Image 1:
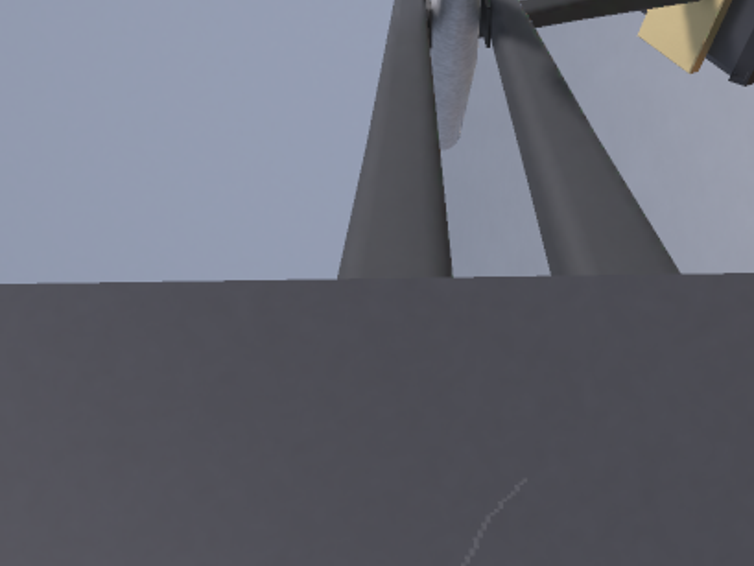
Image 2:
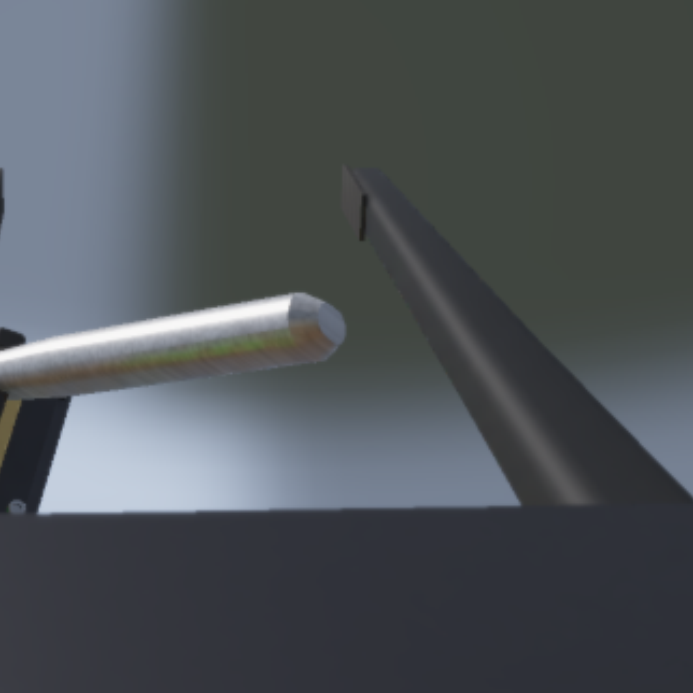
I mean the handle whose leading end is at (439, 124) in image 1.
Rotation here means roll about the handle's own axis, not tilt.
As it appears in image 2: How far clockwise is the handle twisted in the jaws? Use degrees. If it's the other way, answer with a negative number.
-4.8
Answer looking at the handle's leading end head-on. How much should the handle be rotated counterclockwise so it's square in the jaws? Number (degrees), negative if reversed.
-4.8
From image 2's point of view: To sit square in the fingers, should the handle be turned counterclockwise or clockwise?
clockwise
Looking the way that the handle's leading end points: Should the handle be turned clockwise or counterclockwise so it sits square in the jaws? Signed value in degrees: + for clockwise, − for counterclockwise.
-4.8
